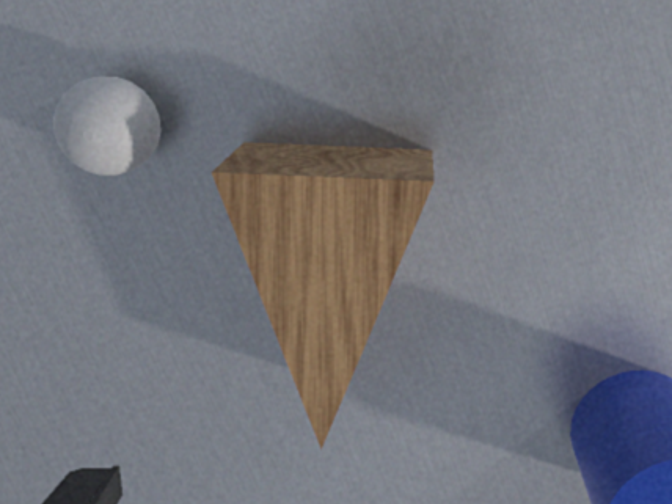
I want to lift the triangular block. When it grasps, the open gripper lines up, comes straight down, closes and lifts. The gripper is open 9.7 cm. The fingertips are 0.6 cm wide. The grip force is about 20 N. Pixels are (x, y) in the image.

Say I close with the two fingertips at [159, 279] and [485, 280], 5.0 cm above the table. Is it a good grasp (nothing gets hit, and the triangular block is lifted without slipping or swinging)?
No.
